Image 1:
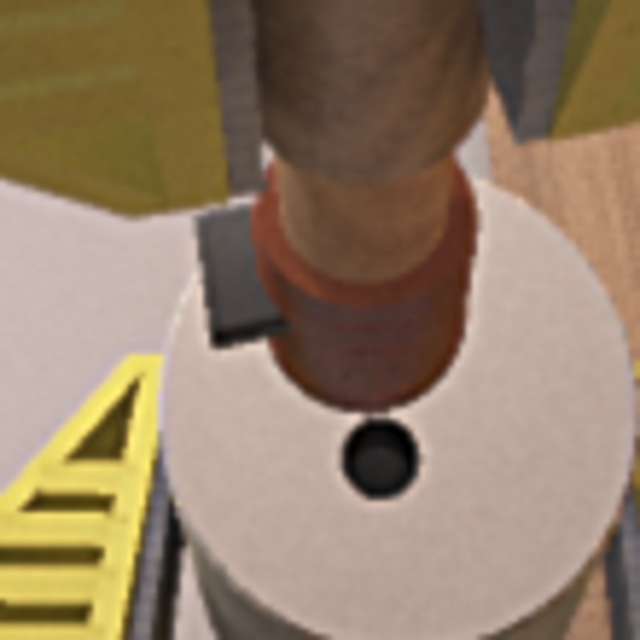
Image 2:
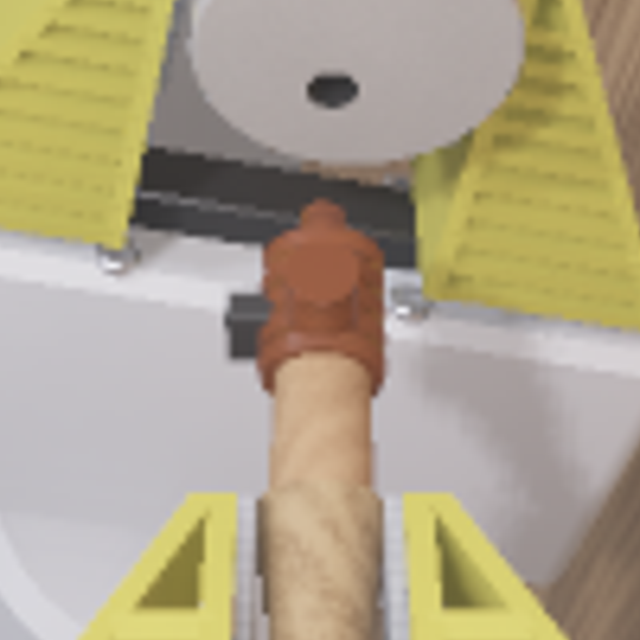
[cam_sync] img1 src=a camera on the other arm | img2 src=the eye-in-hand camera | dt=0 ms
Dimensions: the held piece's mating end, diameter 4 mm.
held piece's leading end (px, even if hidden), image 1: (365, 348)
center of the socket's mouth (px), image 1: (380, 457)
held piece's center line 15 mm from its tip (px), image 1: (364, 214)
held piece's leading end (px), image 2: (323, 216)
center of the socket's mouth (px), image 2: (332, 90)
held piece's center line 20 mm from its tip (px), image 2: (321, 427)
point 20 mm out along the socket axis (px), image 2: (335, 262)
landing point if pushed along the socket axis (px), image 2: (321, 86)
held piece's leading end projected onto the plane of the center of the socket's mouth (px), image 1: (362, 452)

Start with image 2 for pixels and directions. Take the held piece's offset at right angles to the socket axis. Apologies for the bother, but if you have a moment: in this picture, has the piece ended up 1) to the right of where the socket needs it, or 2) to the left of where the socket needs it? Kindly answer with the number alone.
2

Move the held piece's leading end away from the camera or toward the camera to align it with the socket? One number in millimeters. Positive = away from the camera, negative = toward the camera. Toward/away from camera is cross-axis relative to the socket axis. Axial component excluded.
0.5

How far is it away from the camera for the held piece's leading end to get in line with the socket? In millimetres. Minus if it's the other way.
0.5
